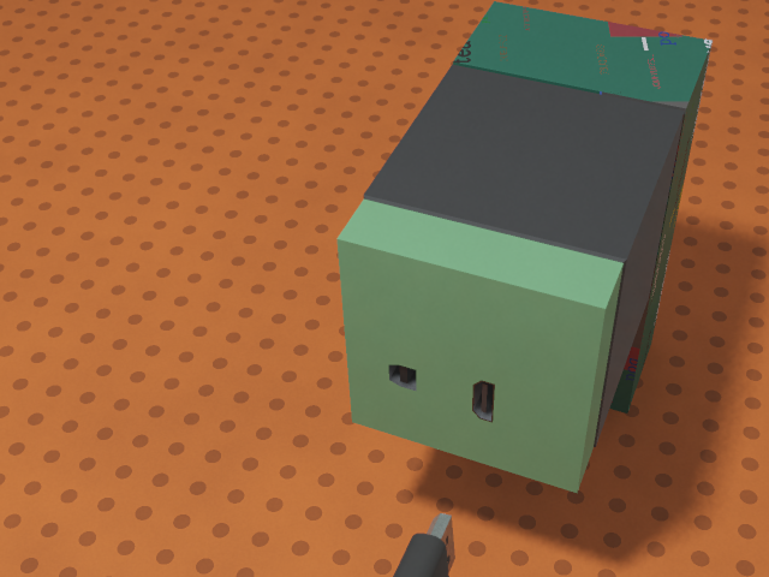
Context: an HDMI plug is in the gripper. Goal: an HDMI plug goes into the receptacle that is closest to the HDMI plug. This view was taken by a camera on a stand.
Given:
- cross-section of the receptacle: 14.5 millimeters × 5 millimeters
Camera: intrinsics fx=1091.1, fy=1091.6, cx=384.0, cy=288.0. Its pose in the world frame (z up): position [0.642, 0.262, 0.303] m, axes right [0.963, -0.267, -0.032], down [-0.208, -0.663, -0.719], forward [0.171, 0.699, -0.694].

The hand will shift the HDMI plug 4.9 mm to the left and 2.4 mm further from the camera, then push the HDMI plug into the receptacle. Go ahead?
No. Tilt the HDMI plug's back end 9° further from the camera, pivoting on its tip. Turn it 7° clockwise, as seen from its back end. Then make that move, and slide it straight in.

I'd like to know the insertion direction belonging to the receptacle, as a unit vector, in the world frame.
[0.62, 0.78, 0.00]

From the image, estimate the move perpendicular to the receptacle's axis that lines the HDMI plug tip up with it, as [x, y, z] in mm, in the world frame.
[-4.2, 3.3, -1.2]
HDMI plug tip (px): x=444, y=534
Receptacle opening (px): x=483, y=400
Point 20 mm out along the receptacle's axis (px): x=456, y=458
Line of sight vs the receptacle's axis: 52°
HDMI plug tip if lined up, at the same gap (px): x=423, y=530
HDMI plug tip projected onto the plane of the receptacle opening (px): x=502, y=403
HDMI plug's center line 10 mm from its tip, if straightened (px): x=428, y=569
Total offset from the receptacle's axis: 5.4 mm
